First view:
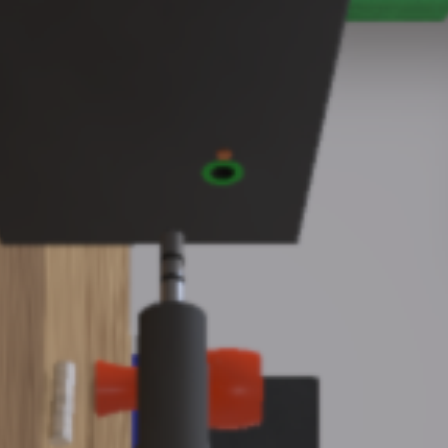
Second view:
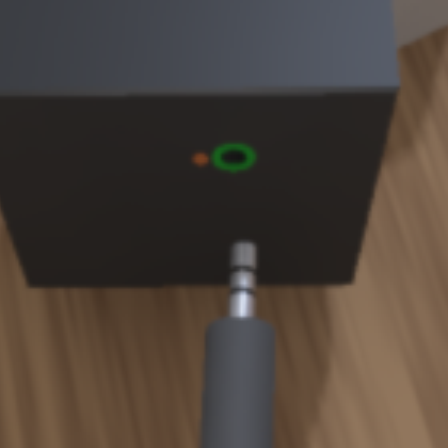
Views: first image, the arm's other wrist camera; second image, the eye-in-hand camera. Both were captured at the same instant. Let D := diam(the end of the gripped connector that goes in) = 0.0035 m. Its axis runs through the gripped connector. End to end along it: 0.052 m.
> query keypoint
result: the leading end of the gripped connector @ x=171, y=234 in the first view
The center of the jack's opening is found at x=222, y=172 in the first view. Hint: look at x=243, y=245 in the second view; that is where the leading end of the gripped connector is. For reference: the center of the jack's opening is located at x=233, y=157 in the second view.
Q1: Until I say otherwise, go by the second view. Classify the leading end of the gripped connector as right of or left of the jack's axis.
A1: right
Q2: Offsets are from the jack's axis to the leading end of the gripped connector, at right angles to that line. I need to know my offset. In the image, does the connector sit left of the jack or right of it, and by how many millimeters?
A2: Right of it, 1.2 mm
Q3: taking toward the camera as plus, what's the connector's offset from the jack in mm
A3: -7.6 mm
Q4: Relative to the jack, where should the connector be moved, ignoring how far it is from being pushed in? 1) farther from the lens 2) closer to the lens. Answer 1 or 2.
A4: 2
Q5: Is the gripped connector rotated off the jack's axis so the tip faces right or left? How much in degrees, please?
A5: right, 3 degrees
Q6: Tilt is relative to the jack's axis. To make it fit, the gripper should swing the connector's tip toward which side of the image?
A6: Left
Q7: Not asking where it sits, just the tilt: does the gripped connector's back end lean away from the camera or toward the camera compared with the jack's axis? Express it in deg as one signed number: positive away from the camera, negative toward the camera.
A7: 0
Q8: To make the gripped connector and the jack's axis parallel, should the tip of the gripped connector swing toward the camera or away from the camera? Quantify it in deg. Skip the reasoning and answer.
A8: 0 degrees
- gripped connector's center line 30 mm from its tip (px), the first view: x=172, y=423
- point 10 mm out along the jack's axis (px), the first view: x=224, y=230
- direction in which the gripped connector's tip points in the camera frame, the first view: [-0.01, -0.91, 0.42]
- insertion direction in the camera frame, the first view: [0.00, -0.93, 0.37]
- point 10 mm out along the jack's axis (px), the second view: x=234, y=217
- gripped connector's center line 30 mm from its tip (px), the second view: x=236, y=440
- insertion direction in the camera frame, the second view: [-0.01, -0.92, 0.38]
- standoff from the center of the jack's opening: 9.7 mm
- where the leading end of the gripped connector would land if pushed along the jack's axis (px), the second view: x=242, y=189
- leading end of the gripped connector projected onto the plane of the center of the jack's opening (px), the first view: x=171, y=178
